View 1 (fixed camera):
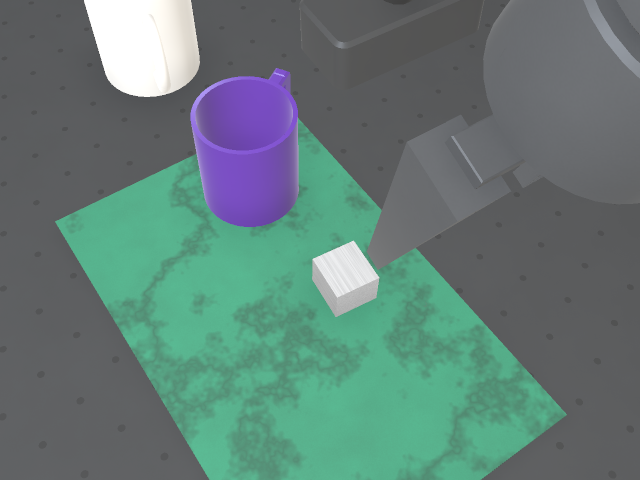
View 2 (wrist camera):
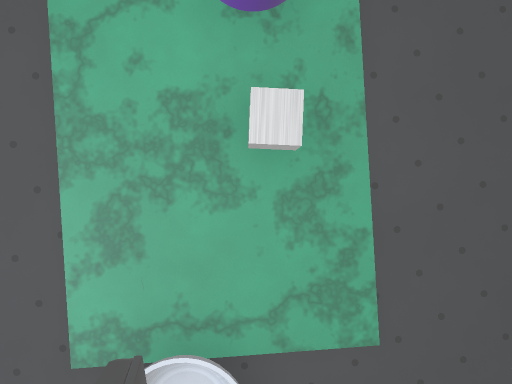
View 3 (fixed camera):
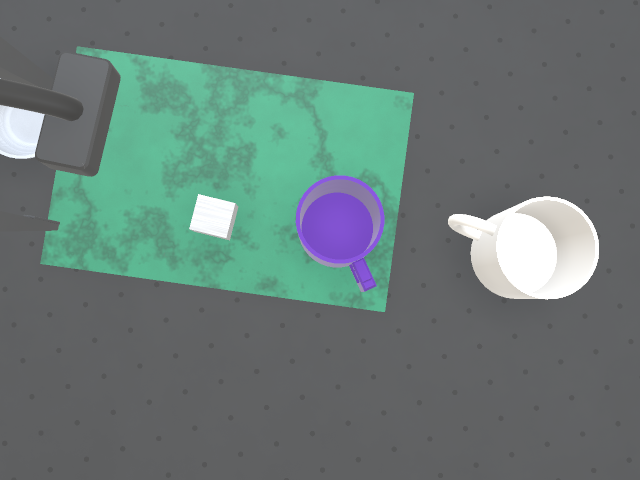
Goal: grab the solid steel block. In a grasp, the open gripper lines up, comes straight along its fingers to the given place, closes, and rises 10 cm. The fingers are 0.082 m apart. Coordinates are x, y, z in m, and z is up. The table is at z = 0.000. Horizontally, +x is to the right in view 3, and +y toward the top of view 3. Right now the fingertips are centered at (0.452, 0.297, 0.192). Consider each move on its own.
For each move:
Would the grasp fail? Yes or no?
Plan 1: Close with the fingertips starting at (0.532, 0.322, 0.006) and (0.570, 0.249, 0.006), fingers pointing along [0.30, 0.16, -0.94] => Yes
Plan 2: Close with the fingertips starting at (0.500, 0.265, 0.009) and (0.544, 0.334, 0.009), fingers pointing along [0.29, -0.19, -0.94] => Yes
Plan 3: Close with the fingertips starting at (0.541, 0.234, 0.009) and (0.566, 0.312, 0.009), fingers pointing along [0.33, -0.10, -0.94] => No
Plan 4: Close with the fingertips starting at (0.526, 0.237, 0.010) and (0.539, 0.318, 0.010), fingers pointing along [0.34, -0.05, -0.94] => No
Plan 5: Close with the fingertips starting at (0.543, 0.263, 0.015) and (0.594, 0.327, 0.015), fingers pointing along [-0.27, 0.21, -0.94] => Yes
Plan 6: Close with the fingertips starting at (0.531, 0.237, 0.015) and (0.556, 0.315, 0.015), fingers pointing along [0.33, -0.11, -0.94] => No
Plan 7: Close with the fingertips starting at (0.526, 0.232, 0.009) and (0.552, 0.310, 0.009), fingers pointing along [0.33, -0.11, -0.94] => No
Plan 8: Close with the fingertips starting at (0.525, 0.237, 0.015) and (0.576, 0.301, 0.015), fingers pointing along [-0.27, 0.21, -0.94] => Yes
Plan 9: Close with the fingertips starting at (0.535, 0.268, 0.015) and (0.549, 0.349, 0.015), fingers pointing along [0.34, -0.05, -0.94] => Yes
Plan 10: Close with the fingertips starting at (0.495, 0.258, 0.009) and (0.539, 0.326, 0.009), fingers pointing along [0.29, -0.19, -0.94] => Yes
